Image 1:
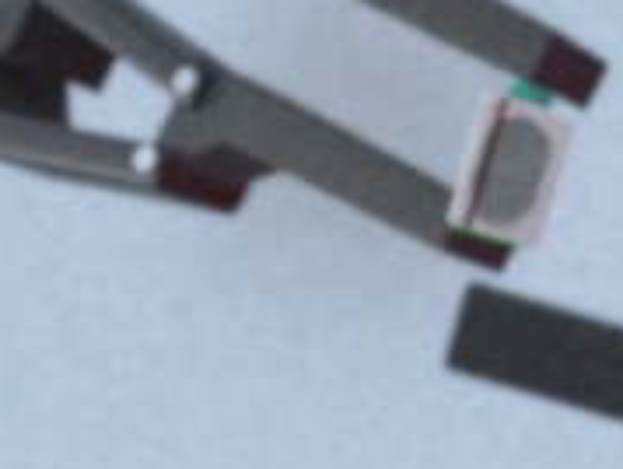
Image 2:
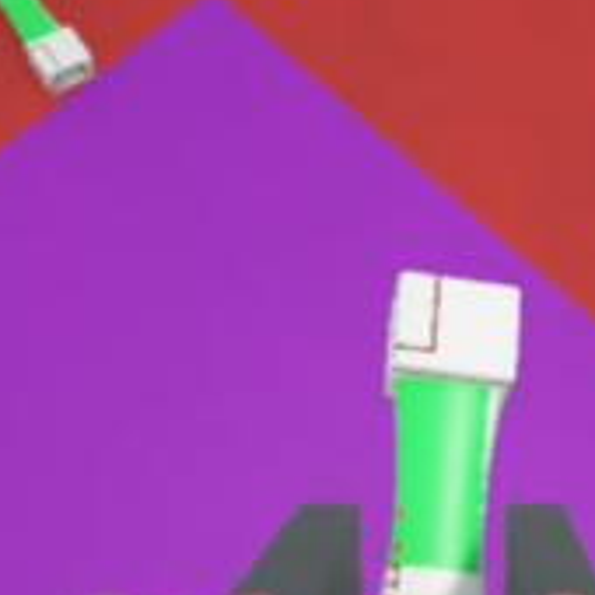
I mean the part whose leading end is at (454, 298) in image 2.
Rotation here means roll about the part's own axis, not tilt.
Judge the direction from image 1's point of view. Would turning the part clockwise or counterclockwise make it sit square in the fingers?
clockwise

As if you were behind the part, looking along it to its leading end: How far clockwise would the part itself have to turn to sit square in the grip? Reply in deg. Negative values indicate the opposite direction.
-11

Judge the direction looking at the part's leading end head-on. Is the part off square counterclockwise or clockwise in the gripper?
counterclockwise

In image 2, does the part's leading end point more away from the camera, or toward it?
away
